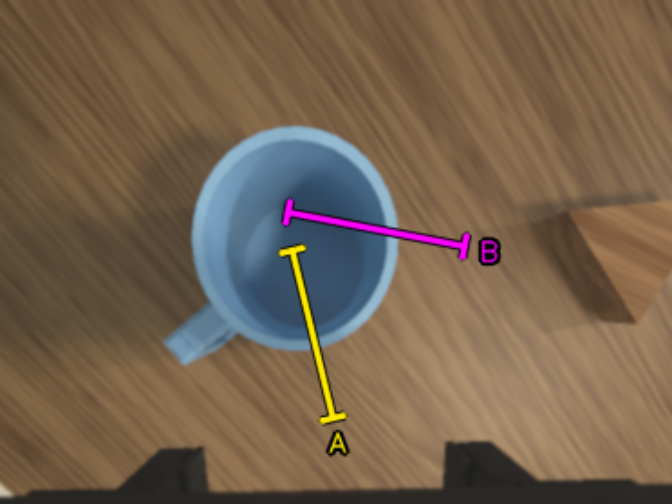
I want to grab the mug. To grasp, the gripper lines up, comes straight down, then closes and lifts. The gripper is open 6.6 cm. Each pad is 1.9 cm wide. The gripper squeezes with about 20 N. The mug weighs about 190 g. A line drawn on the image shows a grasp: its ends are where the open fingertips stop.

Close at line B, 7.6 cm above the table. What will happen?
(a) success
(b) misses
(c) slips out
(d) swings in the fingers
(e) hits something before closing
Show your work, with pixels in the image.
Open fingertips: (287, 212) and (464, 246)
Way in: clear.
The fingers overlap it by 1.5 cm from their tips.
Width at the pads: 1.1 cm
Once gripped, the pads press on it about 10° from head-on.
Weight: about 190 g
Center of mass: (290, 269), 3.9 cm horizontally from the middle of where it's gripped
The pads can hold that.
Answer: a
